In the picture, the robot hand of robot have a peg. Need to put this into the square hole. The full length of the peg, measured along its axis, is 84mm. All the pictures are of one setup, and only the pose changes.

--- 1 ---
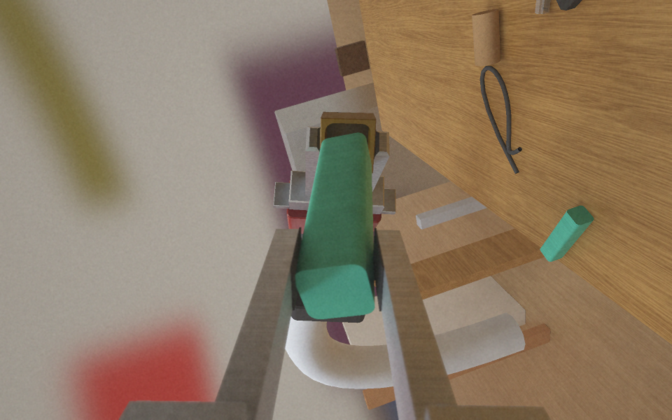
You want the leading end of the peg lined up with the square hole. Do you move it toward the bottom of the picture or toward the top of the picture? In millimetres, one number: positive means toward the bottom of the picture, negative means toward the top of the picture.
-2
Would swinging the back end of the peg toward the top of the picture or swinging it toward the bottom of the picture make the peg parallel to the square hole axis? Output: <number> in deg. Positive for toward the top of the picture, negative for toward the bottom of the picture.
15
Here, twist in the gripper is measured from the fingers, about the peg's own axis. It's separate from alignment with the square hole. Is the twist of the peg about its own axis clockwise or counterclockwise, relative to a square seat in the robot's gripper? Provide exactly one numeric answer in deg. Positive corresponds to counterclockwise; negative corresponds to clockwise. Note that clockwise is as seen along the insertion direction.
14
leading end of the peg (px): (346, 156)

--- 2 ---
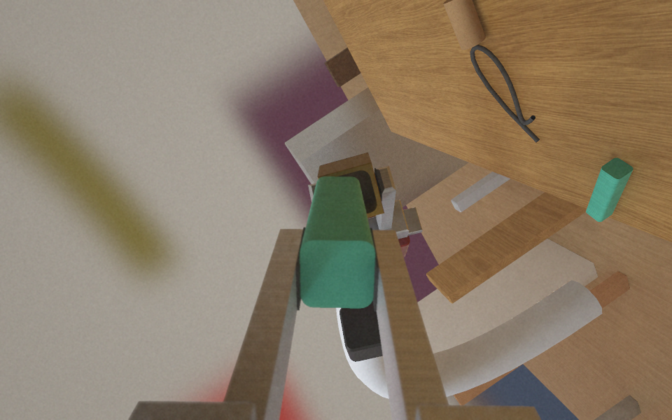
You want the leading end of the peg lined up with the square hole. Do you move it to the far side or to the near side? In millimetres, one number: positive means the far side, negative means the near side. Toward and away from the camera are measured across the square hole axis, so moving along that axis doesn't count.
0
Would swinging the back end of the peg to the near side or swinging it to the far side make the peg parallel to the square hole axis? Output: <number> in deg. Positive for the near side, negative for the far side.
-3
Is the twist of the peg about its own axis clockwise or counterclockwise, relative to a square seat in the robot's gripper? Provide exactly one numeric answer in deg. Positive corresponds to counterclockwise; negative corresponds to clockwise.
0
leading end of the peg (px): (337, 197)

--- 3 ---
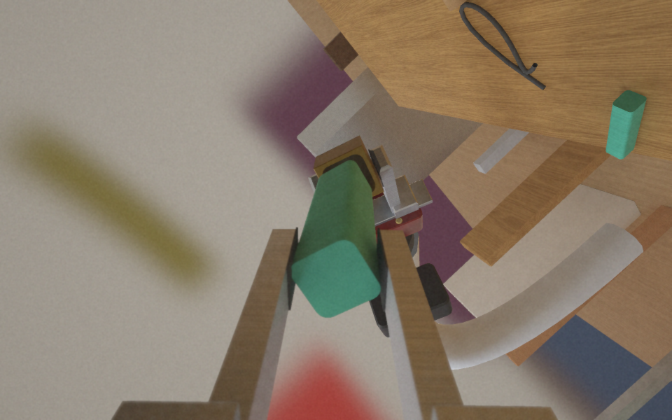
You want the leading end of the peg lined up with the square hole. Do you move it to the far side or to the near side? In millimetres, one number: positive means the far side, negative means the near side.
0
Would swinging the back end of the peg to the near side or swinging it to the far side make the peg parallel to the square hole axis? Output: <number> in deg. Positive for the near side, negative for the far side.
0
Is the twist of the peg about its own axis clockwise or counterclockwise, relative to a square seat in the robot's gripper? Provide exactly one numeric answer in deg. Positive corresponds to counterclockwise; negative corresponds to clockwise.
31
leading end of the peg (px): (345, 186)
